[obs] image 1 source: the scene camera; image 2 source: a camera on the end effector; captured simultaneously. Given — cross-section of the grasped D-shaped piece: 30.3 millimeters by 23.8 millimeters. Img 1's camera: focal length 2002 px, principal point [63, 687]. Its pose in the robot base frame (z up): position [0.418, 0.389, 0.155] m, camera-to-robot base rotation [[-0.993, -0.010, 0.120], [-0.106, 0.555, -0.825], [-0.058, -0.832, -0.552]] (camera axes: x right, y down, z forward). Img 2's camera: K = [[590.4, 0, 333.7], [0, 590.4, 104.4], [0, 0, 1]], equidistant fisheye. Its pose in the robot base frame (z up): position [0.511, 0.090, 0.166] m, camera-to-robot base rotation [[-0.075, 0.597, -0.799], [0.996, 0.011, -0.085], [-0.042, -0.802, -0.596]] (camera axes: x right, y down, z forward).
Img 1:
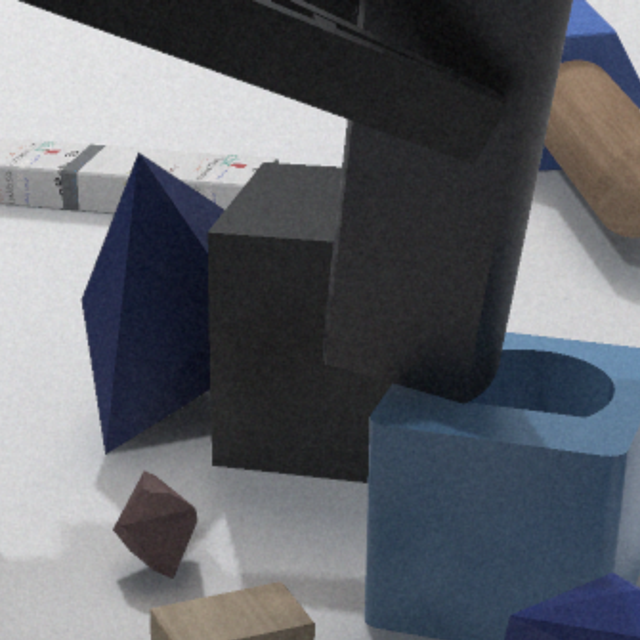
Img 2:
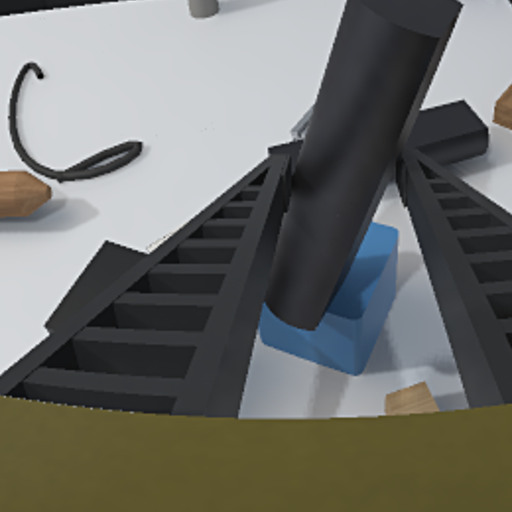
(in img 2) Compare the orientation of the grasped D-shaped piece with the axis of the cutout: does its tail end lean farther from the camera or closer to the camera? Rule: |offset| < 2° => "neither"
neither
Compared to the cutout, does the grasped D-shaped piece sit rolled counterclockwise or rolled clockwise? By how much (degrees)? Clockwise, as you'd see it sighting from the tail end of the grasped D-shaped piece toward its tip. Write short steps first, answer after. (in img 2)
Across its tip, its midline runs from [274, 274] to [339, 309]
Matched to the cutout, that would run from [274, 275] to [339, 308]
So it's rolled about 2° clockwise
Answer: clockwise, 2°
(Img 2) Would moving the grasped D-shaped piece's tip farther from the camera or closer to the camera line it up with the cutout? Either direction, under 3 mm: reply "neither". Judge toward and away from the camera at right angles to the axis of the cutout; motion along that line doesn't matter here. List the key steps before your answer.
Img 2: tip at [306, 292], cutout at [324, 256]
Img 1: tip at [410, 352], cutout at [522, 386]
Let g be the gap along the axis, d the offset away from img 2's camera, and s the offset to the right in img 2
s ≈ -7.0 mm
In img 2 it looks -11.1 mm out along the axis: 0.63 g + 0.78 d + 0.02 s = -11.1
In img 1 it looks 5.0 mm out along the axis: 0.91 g + 0.12 d - 0.41 s = 5.0
Solving: g = 4.7 mm, d = -17.8 mm
Answer: farther
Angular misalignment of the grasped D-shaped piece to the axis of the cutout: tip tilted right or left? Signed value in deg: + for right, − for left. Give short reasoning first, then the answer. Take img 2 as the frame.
Tip at [306, 292]
50 mm back along its center line: [350, 180]
If it were straight, that would be at [292, 181]
The difference has a component of 57.8 px right
At about 3.78 px/mm, that's 57.8 / 3.78 = 15.3 mm
Its tail end leans asin(15.3 / 50) = 18° that way, so its tip points left
Answer: -18
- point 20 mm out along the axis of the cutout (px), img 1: [531, 275]
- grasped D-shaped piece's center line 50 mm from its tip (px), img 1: [449, 104]
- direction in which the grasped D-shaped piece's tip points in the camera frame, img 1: [0.02, 0.63, 0.78]
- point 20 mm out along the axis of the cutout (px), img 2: [320, 218]
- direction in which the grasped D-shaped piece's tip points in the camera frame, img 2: [-0.26, 0.80, 0.54]
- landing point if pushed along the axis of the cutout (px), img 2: [308, 300]
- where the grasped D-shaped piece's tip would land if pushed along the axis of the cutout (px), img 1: [409, 378]
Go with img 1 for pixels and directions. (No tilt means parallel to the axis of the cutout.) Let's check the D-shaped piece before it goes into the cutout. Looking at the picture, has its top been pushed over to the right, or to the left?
Right
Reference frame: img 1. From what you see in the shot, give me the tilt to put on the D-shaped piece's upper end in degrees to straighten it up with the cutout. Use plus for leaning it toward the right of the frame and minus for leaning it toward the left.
-5°
